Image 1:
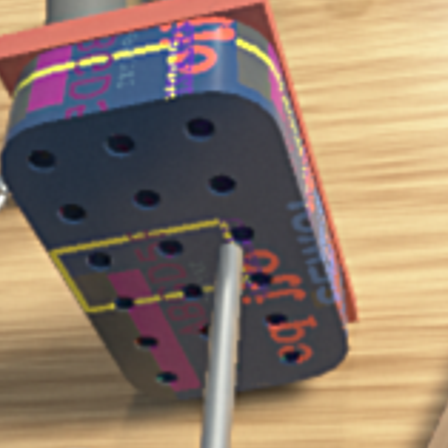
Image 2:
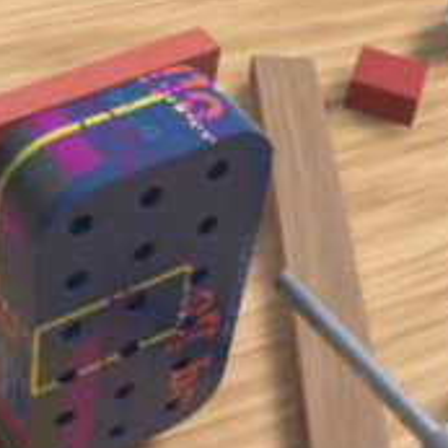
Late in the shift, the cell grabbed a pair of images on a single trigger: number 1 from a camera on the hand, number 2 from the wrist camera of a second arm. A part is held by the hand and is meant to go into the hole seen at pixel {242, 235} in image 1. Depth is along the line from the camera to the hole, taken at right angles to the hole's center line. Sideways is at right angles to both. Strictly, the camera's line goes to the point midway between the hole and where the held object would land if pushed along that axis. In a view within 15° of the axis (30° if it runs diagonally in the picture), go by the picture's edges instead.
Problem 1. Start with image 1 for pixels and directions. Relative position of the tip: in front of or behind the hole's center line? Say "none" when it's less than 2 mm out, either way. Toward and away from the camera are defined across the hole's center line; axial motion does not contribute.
In front

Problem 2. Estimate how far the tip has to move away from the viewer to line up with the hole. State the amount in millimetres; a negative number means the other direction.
17.5

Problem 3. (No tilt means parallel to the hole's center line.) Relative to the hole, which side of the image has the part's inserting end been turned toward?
Right

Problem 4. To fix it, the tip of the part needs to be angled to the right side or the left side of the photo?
It needs to be angled to the left side.

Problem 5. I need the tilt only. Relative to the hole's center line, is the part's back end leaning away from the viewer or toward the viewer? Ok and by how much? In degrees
Toward, 5 deg

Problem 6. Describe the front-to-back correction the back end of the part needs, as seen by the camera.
Leaning away from the camera
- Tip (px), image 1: (230, 253)
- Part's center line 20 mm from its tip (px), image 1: (222, 347)
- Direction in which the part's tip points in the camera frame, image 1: [0.01, -0.64, 0.77]
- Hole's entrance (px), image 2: (198, 277)
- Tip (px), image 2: (281, 279)
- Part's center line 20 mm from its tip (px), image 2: (350, 350)
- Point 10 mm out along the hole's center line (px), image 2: (227, 312)
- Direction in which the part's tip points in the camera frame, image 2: [-0.46, -0.56, 0.69]
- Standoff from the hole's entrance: 19.1 mm
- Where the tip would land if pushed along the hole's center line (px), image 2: (220, 210)
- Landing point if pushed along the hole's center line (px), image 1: (229, 171)

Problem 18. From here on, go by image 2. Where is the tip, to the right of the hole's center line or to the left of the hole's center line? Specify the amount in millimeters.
Right, 11.4 mm

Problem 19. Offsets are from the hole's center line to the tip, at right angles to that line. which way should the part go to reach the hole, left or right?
left
